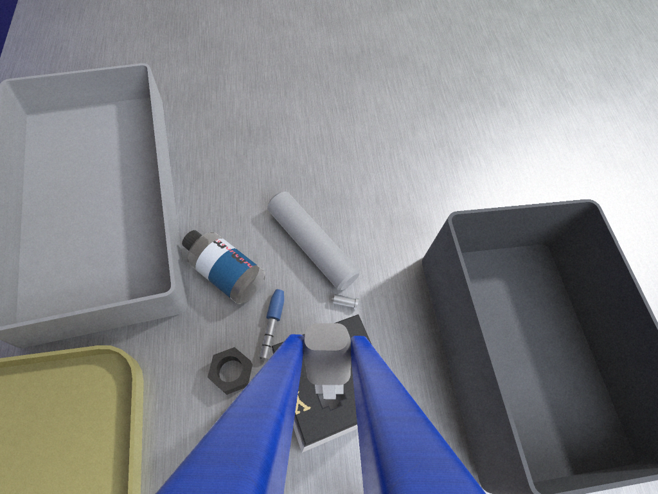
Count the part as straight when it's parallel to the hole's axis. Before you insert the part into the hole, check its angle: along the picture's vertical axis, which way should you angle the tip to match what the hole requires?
Up
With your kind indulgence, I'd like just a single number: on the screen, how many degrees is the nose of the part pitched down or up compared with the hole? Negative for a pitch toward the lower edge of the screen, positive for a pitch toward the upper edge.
-14°
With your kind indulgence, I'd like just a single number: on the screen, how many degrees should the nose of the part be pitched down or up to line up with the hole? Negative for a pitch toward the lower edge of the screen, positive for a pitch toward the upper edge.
+14°
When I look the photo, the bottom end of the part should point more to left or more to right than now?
left
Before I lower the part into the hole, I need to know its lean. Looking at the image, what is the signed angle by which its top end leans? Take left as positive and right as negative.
6°
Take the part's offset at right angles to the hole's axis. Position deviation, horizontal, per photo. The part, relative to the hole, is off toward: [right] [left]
Left
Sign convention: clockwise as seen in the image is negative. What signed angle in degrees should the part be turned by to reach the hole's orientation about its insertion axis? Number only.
23
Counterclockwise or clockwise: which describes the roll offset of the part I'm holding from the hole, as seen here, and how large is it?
Clockwise, 23°.
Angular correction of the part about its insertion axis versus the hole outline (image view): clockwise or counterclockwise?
counterclockwise
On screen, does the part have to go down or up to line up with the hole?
Up
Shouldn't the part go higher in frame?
Yes
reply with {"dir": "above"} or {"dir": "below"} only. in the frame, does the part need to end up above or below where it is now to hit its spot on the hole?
{"dir": "above"}
